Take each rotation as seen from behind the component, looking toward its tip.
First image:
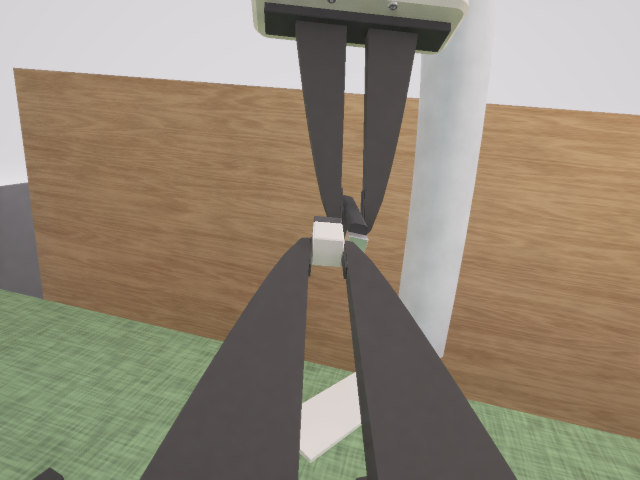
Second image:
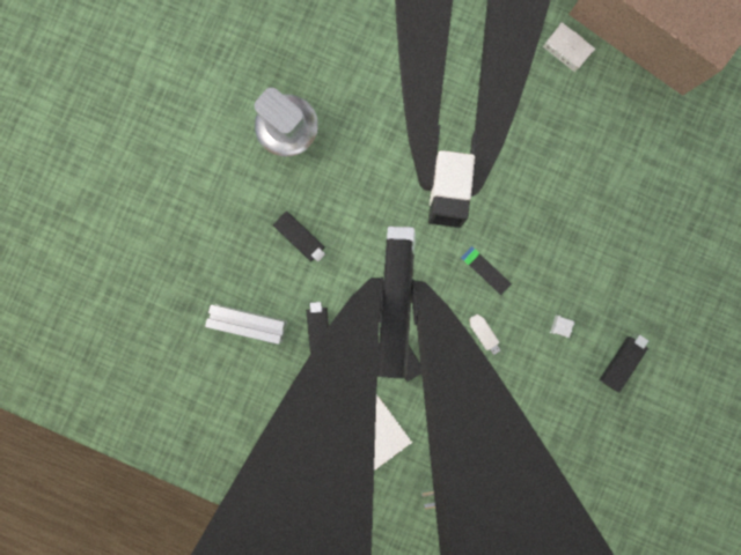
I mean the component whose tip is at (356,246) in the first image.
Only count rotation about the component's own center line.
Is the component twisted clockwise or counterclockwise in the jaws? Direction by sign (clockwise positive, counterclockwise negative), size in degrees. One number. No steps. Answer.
-10

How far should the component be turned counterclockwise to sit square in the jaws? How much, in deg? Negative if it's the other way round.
-10

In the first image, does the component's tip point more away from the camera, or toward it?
Toward
